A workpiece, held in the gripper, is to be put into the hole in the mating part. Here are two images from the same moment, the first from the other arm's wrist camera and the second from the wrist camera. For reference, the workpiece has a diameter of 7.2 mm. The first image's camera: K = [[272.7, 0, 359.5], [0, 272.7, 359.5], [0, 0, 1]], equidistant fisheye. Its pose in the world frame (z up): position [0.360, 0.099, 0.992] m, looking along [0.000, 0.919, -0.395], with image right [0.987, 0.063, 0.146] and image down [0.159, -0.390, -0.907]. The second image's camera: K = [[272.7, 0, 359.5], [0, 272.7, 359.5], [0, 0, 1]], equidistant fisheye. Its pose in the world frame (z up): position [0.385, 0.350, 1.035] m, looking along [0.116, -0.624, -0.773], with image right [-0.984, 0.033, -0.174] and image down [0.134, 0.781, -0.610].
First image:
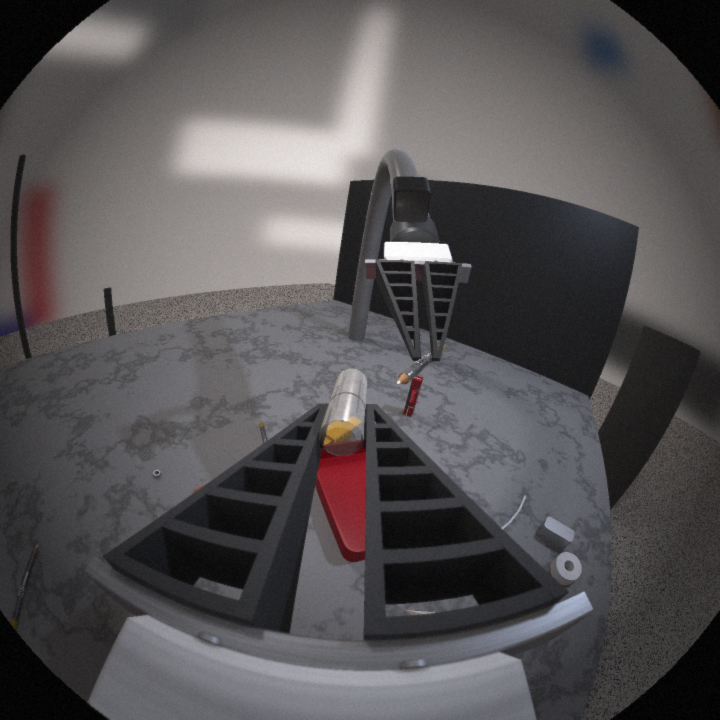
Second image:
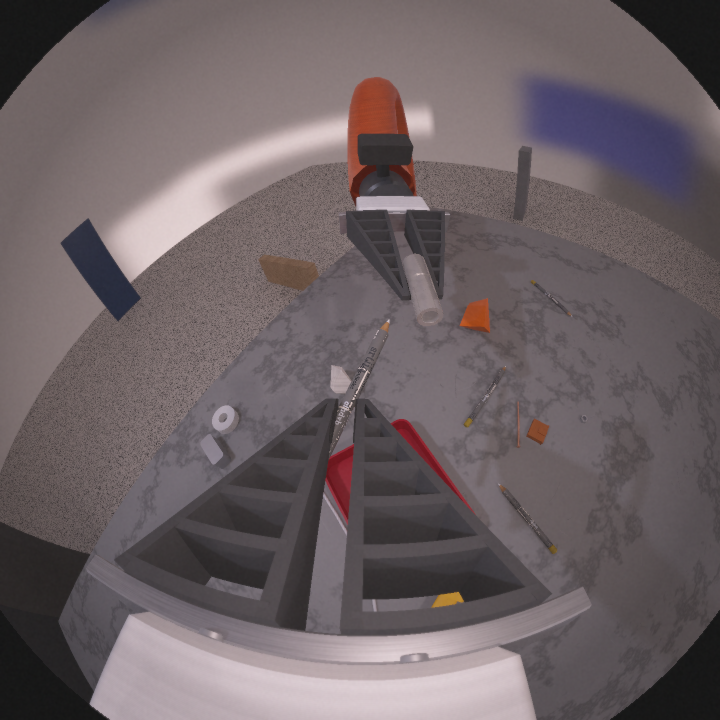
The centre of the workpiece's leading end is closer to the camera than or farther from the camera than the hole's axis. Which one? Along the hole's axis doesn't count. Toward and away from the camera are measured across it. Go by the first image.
Farther
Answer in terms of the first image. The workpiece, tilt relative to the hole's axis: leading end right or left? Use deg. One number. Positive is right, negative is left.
-26.6
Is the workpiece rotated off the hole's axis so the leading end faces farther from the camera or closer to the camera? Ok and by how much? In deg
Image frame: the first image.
3.6° closer
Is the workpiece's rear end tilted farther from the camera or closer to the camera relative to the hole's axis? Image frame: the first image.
Farther
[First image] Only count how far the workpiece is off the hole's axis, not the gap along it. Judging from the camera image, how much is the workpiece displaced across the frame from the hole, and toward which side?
25.2 mm toward the right
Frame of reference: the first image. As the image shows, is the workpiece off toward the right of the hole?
Yes
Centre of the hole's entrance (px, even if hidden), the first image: (351, 382)
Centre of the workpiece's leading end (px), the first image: (397, 383)
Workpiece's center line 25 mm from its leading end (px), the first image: (411, 372)
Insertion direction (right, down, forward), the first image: [-0.05, 0.31, -0.95]
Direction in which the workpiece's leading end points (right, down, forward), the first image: [-0.49, 0.22, -0.84]
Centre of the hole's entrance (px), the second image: (430, 317)
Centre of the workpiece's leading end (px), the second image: (389, 320)
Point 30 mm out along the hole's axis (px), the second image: (441, 358)
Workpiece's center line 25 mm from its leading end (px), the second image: (373, 353)
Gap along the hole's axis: 0.6 mm
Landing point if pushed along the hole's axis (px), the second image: (389, 319)
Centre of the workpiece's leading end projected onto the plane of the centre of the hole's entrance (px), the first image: (397, 384)
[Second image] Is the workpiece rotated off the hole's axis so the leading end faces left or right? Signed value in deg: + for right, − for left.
26.4
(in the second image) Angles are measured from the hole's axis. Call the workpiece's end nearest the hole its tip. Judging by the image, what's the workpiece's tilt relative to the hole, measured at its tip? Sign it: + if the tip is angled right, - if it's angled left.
26.4°
